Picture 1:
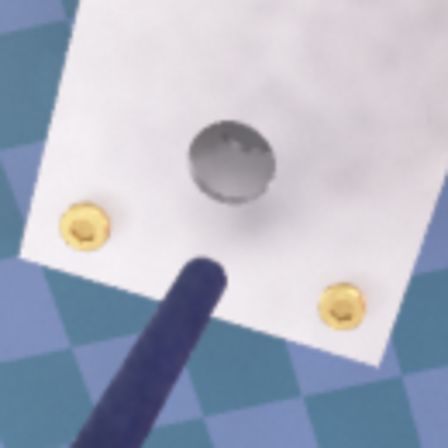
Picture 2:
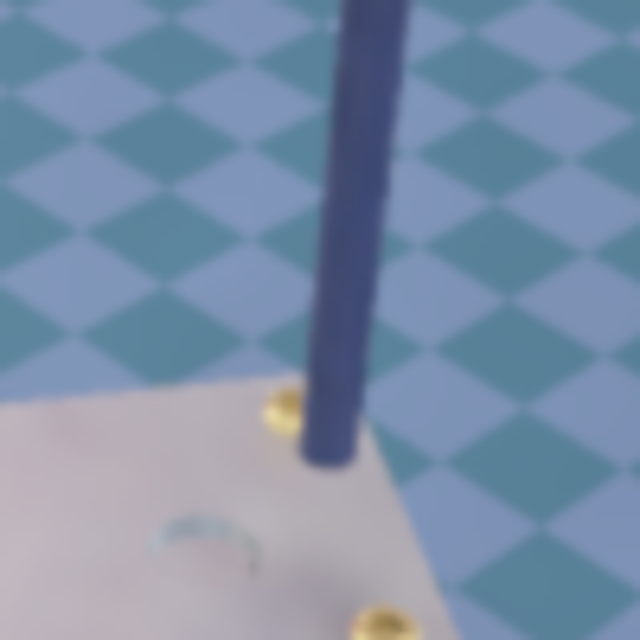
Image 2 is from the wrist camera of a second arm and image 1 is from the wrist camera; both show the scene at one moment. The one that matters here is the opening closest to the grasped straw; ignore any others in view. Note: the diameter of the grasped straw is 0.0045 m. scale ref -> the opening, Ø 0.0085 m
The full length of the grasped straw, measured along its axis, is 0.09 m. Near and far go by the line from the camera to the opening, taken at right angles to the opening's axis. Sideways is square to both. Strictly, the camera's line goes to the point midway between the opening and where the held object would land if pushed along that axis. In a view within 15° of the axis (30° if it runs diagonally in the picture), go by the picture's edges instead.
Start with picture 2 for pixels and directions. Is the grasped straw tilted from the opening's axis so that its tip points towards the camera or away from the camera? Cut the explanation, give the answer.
away
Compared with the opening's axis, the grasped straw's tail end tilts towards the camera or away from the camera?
towards
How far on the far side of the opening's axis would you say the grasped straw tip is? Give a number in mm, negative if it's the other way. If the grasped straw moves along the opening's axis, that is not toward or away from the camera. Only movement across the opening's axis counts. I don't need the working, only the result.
3.6
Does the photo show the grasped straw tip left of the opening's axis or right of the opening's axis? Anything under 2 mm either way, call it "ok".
right
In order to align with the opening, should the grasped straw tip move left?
yes
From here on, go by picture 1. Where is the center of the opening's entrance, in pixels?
(231, 163)
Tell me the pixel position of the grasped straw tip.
(203, 279)
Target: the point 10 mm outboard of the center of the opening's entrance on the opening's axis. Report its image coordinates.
(216, 196)
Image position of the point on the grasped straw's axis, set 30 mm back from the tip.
(127, 411)
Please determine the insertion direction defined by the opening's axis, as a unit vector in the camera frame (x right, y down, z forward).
[-0.04, -0.43, 0.90]
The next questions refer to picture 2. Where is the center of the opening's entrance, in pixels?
(204, 552)
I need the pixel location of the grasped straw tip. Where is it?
(327, 450)
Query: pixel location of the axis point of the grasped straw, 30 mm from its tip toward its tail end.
(364, 113)
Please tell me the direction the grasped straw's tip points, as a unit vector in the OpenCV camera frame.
[-0.04, 0.68, 0.73]
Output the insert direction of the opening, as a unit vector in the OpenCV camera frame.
[-0.04, 0.72, 0.69]
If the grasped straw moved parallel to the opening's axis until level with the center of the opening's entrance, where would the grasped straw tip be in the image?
(318, 531)
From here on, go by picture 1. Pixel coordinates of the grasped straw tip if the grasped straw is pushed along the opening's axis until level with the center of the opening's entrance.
(215, 249)
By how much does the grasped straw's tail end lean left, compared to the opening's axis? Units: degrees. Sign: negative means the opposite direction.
3
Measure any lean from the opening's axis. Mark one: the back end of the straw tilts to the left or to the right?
left
